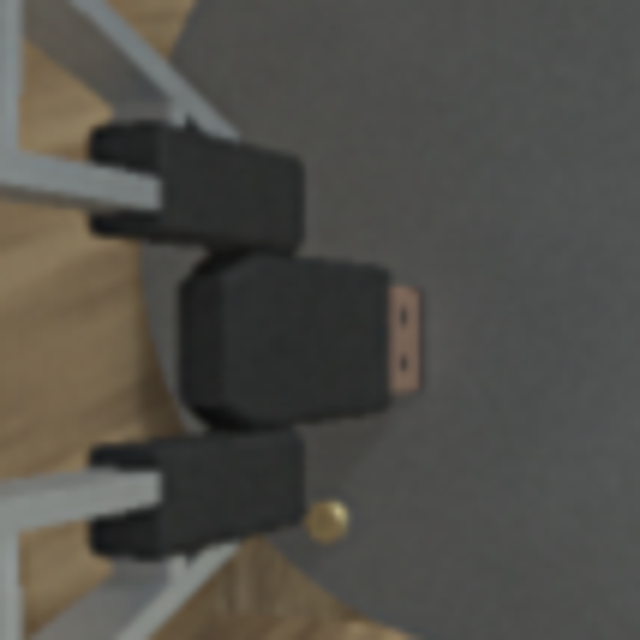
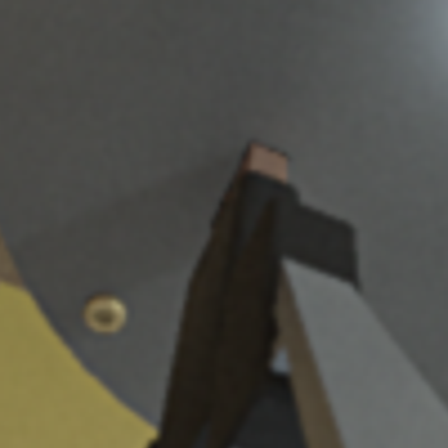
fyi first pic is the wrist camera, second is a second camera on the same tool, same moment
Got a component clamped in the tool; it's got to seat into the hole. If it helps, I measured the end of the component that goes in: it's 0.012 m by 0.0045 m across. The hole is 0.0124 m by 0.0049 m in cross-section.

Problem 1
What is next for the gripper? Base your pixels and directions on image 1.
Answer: It's lined up and straight, so guide it straight in.
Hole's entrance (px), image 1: [402, 340]
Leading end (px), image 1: [402, 339]
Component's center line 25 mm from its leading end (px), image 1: [318, 340]
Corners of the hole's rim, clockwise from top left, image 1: [383, 288], [421, 288], [421, 392], [383, 391]
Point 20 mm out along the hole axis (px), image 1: [336, 340]
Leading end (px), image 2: [249, 193]
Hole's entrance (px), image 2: [248, 192]
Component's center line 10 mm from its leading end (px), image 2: [244, 232]
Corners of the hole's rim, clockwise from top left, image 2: [250, 139], [289, 156], [246, 244], [208, 228]
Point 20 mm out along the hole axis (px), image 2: [237, 276]
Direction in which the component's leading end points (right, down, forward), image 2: [0.00, -0.22, 0.98]
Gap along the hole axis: 0.2 mm
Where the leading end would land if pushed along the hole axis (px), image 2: [249, 192]
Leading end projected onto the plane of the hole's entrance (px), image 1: [403, 339]
